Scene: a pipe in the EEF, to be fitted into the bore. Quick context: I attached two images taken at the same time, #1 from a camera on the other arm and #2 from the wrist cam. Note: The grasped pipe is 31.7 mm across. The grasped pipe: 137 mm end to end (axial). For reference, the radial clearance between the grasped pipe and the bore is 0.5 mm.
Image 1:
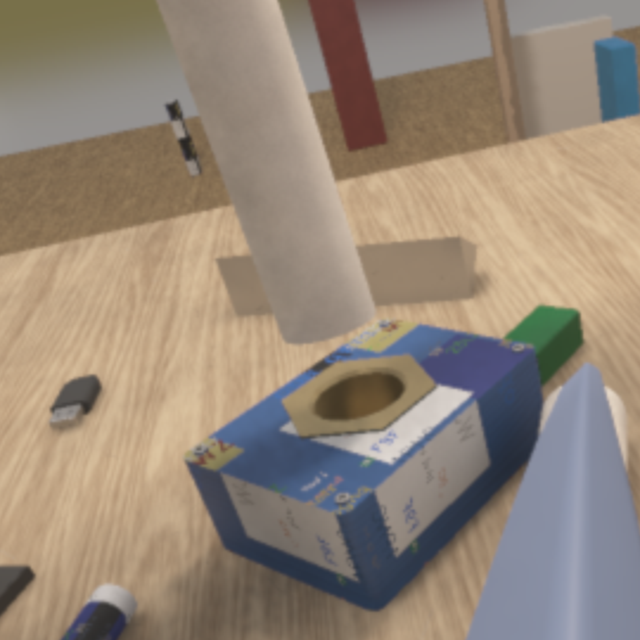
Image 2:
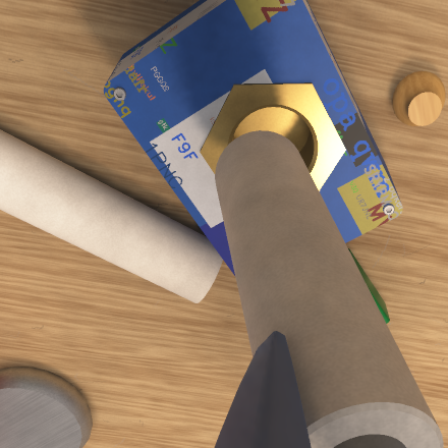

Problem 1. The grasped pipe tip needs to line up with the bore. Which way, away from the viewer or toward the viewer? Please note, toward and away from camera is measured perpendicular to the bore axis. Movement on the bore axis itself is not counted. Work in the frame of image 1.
Away

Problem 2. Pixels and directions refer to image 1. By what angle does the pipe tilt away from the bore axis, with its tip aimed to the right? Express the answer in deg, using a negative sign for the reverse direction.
2

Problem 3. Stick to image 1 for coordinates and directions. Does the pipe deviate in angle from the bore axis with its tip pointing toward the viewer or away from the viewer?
Toward
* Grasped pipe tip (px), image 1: (329, 324)
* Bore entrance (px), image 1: (358, 392)
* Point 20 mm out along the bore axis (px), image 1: (343, 343)
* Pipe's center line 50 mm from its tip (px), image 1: (278, 175)
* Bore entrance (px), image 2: (272, 150)
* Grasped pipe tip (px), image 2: (259, 175)
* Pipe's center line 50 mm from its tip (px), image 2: (283, 243)
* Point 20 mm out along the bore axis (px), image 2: (274, 171)
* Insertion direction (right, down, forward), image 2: [0.00, -0.64, 0.76]
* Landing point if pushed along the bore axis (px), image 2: (259, 142)
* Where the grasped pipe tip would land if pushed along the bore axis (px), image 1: (353, 402)
